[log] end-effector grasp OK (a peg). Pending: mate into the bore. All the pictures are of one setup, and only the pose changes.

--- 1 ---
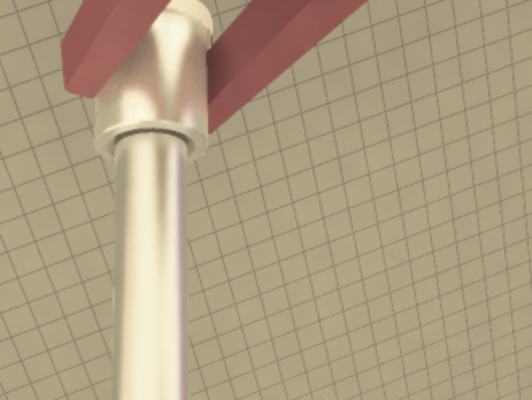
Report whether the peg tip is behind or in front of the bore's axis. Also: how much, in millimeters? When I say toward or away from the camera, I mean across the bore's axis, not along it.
0 mm
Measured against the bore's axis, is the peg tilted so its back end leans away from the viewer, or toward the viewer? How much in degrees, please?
0°
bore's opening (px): (151, 147)
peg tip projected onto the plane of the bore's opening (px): (151, 147)

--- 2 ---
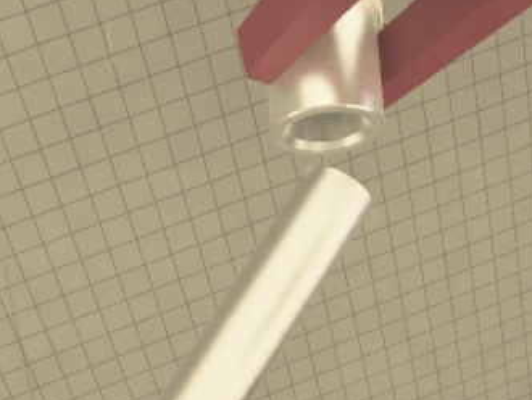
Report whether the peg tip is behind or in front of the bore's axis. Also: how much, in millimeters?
in front, 5 mm
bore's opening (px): (326, 132)
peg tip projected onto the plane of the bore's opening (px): (333, 120)

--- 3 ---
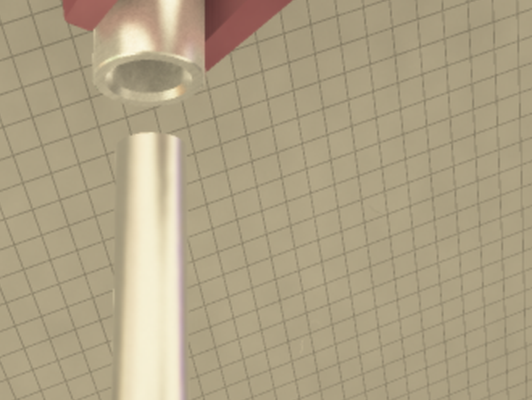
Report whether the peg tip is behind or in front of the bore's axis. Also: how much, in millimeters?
behind, 2 mm
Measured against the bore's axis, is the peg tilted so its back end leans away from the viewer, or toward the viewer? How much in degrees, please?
toward, 2°
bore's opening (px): (148, 81)
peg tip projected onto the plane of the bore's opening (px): (152, 85)

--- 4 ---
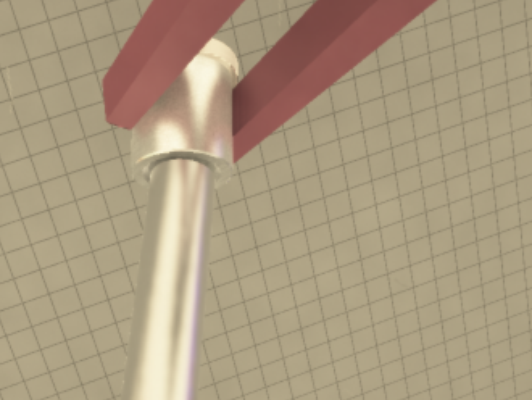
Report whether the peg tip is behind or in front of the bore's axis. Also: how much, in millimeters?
in front, 5 mm
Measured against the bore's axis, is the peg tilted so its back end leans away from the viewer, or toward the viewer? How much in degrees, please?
toward, 11°
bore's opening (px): (181, 174)
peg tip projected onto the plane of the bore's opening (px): (183, 165)
